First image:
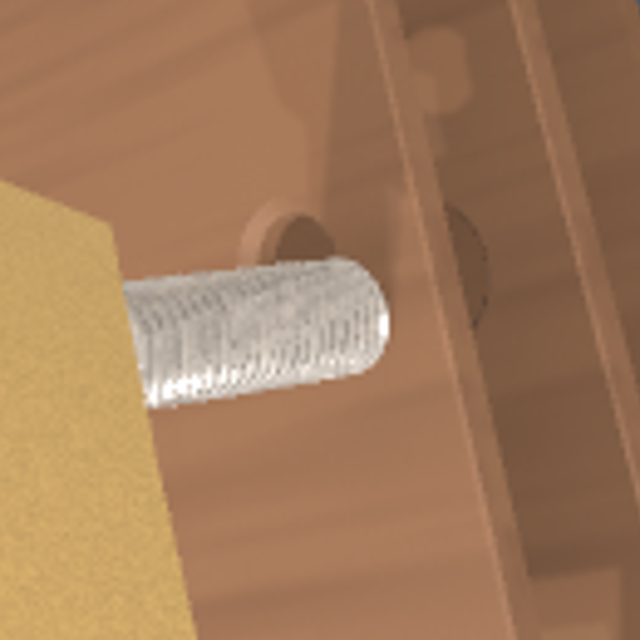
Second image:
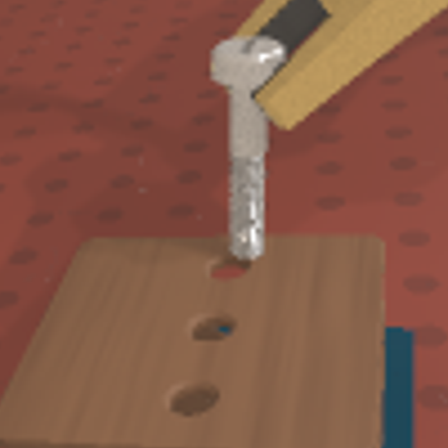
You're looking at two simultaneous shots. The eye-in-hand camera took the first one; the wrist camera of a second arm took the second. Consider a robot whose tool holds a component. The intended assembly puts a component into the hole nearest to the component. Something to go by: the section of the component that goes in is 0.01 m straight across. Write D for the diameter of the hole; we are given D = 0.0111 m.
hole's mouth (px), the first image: (287, 274)
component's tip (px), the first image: (347, 315)
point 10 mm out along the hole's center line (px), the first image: (208, 276)
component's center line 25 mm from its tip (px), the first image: (156, 342)
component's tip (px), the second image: (247, 251)
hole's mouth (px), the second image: (227, 266)
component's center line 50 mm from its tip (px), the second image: (248, 87)
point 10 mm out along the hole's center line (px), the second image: (224, 237)
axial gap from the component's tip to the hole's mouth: 0.6 mm
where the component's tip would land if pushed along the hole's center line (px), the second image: (248, 253)
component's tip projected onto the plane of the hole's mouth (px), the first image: (352, 315)
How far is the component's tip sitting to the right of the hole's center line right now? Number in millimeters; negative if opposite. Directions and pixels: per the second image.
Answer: +6.3
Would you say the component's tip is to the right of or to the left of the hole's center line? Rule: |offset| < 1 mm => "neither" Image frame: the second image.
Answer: right
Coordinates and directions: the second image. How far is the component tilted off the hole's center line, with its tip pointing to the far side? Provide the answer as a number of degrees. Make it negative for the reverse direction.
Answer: -3
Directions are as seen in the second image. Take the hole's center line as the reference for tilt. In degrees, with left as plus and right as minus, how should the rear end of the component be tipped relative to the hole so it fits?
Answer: +5°
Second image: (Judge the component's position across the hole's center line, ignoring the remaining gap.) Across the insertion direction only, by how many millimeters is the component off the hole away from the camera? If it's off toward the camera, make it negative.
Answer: +6.2 mm
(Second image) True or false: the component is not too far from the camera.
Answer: False
